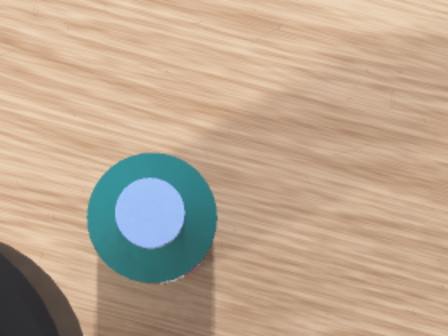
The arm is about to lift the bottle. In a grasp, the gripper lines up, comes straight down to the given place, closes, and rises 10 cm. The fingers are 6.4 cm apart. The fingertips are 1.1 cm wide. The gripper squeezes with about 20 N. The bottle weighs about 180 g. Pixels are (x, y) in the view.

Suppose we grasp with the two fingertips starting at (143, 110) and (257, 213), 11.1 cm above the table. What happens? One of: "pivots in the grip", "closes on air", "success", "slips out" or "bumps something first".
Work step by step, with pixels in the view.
Way in: clear.
Between the pads: nothing. They close 1.1 cm to the side of it.
Answer: closes on air
